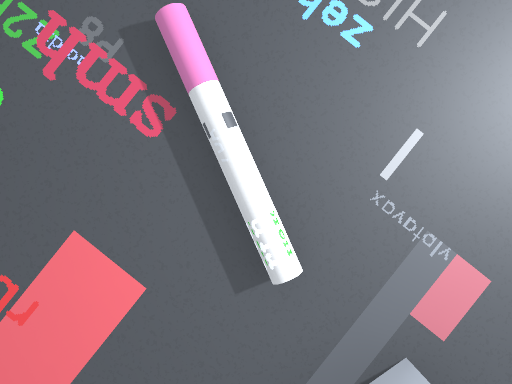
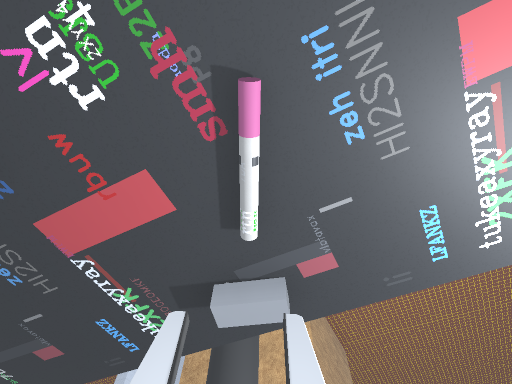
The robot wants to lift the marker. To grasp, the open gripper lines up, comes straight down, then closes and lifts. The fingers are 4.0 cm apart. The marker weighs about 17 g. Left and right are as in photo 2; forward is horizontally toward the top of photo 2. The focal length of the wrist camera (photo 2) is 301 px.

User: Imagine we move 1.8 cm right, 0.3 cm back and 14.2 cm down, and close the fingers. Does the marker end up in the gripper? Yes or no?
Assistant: No
